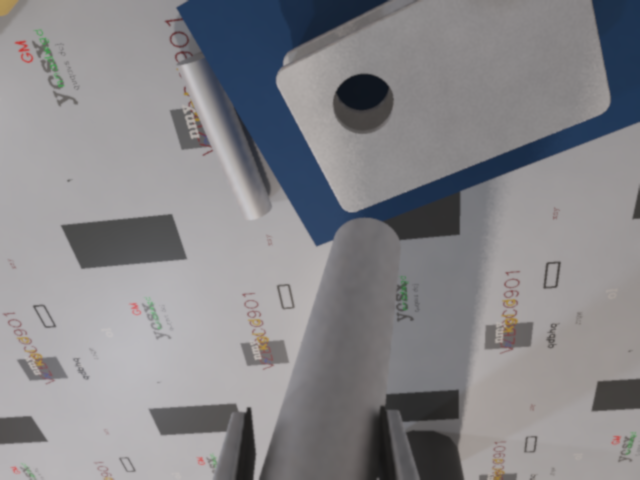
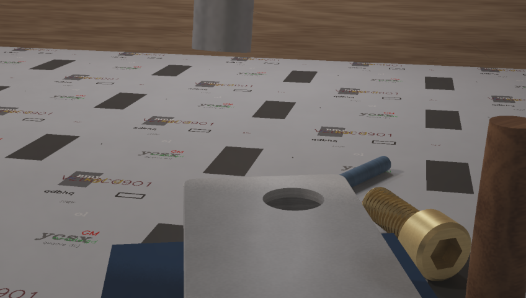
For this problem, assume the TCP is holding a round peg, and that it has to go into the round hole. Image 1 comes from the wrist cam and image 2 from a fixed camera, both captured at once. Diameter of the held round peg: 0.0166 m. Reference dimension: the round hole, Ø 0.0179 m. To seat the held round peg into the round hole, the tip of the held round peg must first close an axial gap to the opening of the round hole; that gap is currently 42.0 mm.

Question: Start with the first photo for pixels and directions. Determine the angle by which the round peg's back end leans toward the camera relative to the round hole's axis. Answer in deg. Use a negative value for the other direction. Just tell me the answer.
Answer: 2

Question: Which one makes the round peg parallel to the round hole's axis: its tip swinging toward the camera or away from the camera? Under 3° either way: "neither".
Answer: neither

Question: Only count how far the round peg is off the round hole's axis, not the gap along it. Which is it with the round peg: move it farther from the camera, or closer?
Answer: Move it closer to the camera, 21.7 mm.

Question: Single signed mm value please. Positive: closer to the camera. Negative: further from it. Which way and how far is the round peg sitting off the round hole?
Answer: -21.7

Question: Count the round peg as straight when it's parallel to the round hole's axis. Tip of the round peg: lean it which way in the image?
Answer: Left

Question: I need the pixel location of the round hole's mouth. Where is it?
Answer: (363, 104)

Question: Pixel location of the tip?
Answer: (366, 247)

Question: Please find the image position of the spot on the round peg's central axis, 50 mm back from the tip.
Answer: (333, 410)

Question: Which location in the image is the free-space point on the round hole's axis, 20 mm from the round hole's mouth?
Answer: (365, 129)

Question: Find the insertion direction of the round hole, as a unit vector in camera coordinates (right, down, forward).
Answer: [0.03, -0.54, 0.84]

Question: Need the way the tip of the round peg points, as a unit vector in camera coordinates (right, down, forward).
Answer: [0.17, -0.52, 0.84]

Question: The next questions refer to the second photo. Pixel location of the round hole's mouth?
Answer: (293, 198)

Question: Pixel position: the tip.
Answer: (221, 50)

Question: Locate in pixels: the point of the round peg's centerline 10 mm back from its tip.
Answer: (223, 14)

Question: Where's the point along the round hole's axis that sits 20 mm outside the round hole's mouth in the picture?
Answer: (294, 132)

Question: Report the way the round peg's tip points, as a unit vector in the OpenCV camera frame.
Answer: [-0.06, 0.98, 0.18]

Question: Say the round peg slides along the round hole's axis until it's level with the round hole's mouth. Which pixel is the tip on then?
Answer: (223, 190)

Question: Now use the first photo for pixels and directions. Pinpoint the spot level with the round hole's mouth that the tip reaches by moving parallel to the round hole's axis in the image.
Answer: (362, 173)
